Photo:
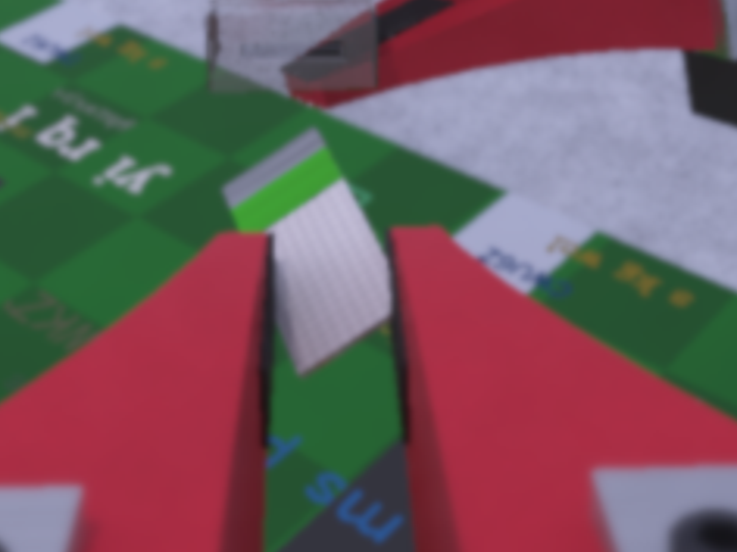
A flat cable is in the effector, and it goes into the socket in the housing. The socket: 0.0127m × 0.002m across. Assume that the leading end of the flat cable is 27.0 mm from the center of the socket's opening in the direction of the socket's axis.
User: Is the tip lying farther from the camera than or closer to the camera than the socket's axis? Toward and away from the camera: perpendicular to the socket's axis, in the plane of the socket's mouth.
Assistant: farther
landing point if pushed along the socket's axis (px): [276, 85]
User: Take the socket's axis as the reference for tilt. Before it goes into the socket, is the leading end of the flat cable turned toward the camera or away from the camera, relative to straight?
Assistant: toward
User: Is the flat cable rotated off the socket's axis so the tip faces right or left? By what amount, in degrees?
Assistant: left, 17 degrees
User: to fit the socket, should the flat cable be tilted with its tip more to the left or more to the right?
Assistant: right
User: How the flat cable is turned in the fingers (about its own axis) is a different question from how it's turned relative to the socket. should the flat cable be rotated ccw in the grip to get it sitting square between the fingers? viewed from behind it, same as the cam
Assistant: no
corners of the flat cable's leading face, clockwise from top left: [222, 188], [314, 126], [319, 133], [228, 195]
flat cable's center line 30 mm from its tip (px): [354, 339]
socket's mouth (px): [292, 51]
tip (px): [270, 161]
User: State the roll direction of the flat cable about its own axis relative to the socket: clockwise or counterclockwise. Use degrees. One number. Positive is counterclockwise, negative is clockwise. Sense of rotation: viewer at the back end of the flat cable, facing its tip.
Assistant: 31
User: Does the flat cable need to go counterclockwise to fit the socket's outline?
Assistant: No
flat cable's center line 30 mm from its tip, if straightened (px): [261, 282]
